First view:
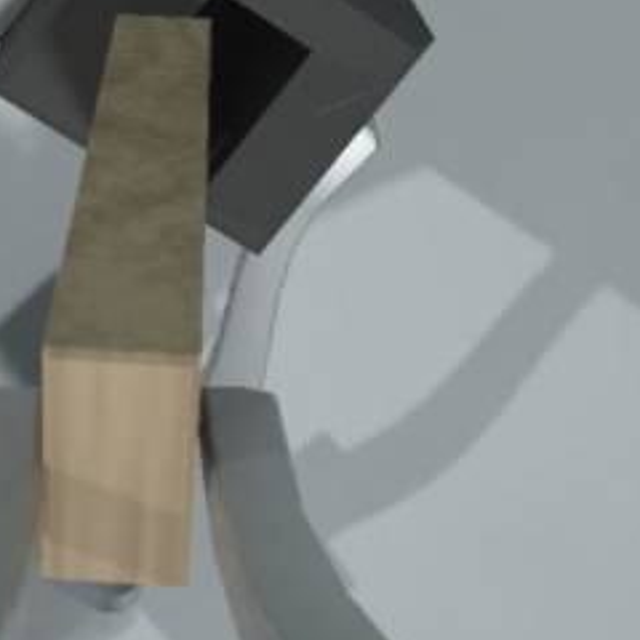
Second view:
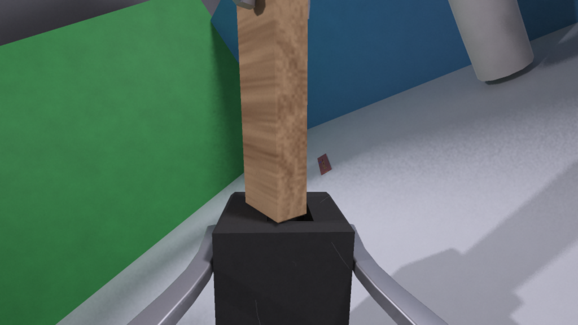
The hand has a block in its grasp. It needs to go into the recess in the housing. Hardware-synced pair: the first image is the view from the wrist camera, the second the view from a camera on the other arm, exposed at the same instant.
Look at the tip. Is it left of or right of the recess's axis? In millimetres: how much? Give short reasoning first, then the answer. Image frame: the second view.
Tip at [274, 209], recess at [288, 207]
Gap along the axis ≈ 0.7 mm
Pushed straight in, it lands at [274, 210]
Its miss has a component of 13.9 px left
Scale that way ≈ 2.38 px/mm
Offset = 13.9 / 2.38 = 5.8 mm
Answer: left, 5.8 mm
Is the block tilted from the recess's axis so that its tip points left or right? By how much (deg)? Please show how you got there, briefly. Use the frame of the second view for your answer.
Tip at [274, 209]
50 mm back along its center line: [271, 83]
If it were straight, that would be at [275, 83]
The difference has a component of 3.4 px left
At about 2.66 px/mm, that's 3.4 / 2.66 = 1.3 mm
Its tail end leans asin(1.3 / 50) = 1° that way, so its tip points right
Answer: right, 1 degree
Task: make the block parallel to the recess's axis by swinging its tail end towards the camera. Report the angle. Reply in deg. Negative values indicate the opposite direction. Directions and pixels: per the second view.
-2
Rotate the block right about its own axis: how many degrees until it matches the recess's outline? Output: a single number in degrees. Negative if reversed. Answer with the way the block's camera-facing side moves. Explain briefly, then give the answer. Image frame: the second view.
Across its tip, its midline runs from [261, 212] to [286, 205]
Matched to the recess, that would run from [259, 209] to [289, 208]
So it's rolled about 32° right
Answer: -32
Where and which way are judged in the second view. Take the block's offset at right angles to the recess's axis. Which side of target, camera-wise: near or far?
Near.
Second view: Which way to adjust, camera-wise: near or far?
Far.
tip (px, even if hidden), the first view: [160, 94]
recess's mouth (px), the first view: [207, 95]
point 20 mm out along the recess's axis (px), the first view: [212, 151]
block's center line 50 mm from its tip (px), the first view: [141, 267]
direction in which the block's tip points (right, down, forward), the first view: [0.06, -0.38, 0.92]
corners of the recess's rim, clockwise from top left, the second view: [268, 197], [304, 197], [313, 221], [267, 221]
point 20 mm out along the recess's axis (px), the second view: [289, 161]
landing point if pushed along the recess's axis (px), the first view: [160, 92]
